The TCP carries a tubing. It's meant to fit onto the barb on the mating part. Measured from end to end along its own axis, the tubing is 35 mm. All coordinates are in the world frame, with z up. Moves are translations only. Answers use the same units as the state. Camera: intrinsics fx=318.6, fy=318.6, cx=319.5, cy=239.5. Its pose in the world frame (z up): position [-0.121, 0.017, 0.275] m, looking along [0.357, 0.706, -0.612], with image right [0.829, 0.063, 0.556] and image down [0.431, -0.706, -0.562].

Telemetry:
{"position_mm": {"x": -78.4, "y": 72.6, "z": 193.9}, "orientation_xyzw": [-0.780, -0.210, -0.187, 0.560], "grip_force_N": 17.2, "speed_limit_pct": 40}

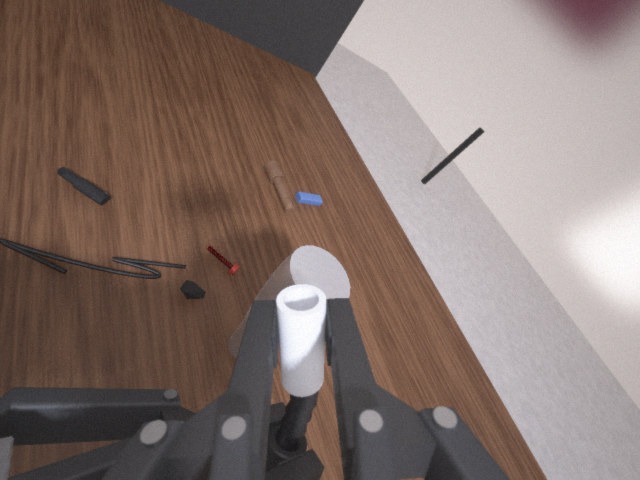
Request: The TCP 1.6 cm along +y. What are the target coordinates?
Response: {"x": -78.4, "y": 88.6, "z": 193.9}

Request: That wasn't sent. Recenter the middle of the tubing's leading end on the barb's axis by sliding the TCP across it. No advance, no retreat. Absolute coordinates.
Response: {"x": -75.5, "y": 72.7, "z": 194.6}
